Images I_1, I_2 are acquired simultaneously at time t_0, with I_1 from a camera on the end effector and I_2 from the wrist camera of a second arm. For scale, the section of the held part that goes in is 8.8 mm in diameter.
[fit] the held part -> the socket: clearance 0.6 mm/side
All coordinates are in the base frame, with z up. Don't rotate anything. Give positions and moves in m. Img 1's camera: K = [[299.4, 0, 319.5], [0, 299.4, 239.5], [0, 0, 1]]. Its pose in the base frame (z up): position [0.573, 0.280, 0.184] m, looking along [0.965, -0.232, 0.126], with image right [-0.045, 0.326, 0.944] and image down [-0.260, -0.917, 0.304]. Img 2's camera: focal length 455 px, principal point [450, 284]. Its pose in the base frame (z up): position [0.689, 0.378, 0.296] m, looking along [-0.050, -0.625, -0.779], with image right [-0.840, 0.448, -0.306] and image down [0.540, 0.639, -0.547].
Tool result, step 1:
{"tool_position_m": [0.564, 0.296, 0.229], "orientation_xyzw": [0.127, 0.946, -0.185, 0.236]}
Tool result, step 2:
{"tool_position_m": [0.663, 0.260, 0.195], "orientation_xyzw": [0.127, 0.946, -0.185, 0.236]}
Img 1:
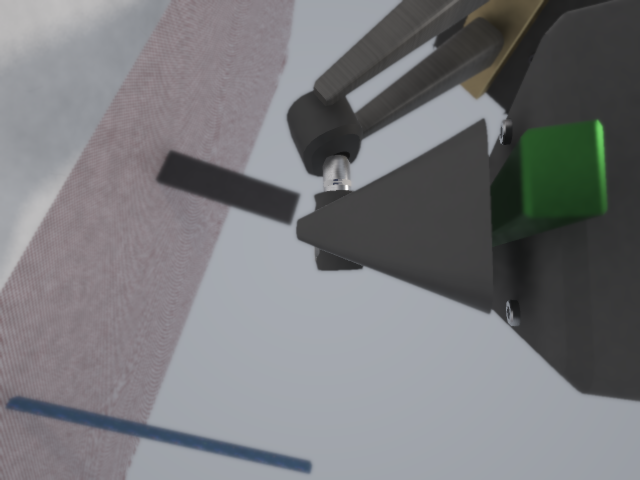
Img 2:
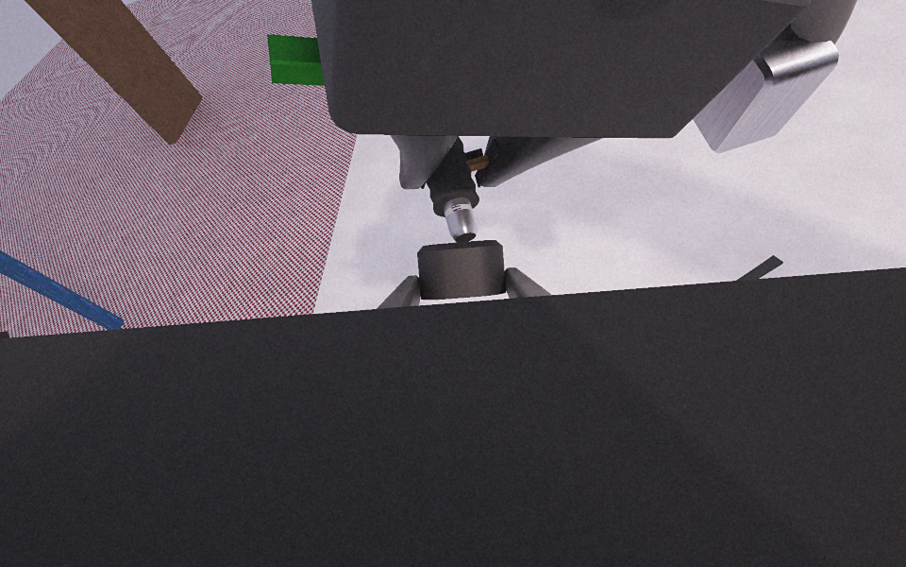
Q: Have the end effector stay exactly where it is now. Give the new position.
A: [0.663, 0.260, 0.195]

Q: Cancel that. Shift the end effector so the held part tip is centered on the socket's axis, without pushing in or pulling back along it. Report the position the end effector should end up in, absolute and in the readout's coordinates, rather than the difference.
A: [0.667, 0.258, 0.197]

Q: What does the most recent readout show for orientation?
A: [0.127, 0.946, -0.185, 0.236]

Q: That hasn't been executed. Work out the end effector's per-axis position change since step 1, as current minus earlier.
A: [0.099, -0.036, -0.034]
